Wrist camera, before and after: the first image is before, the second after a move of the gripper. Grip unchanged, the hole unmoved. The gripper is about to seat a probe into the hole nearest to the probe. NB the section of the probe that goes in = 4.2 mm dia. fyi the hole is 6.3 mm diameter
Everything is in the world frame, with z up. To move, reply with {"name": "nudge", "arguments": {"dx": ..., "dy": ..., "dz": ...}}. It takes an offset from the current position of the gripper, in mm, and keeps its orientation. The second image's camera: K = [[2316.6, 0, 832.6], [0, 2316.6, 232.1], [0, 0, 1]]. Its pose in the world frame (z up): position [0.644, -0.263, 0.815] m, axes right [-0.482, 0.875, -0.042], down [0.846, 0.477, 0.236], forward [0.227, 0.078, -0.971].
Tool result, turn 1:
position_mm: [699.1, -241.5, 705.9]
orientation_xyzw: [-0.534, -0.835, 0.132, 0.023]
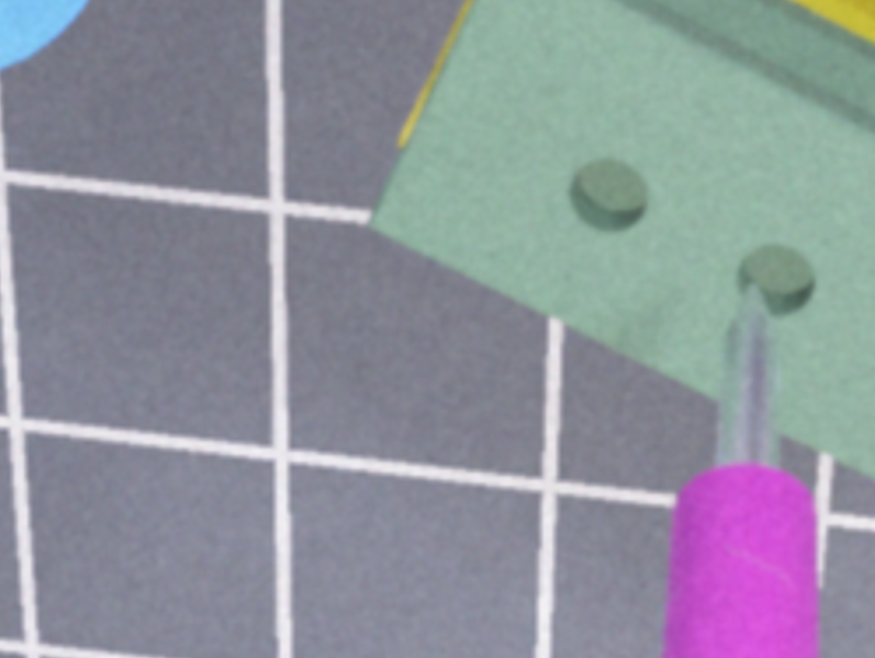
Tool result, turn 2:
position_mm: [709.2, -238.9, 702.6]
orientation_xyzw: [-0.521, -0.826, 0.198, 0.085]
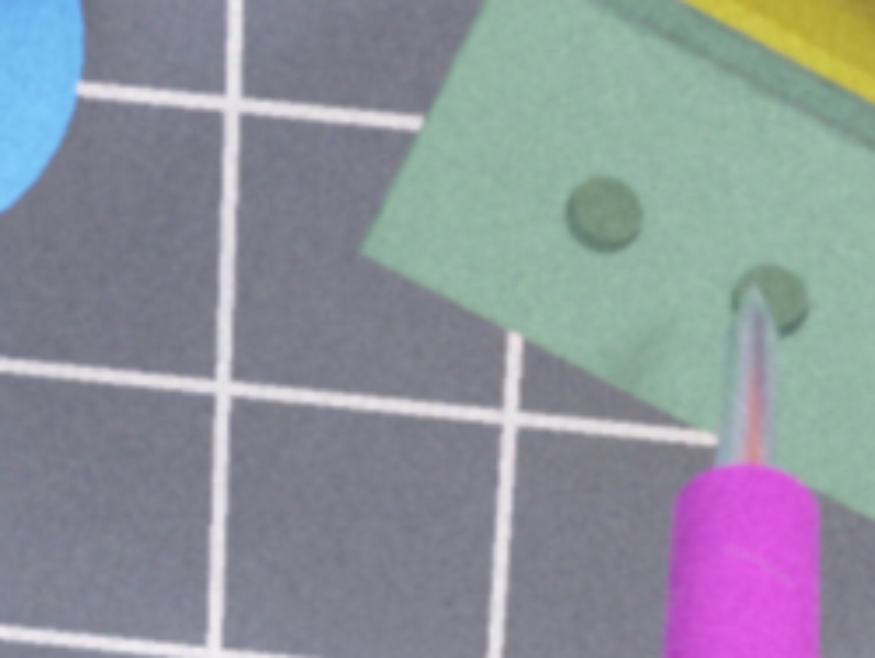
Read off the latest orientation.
[-0.521, -0.826, 0.198, 0.085]
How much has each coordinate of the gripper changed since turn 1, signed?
[10.1, 2.6, -3.3]
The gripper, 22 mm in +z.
{"name": "nudge", "arguments": {"dx": 0.0, "dy": 0.0, "dz": 22.0}}
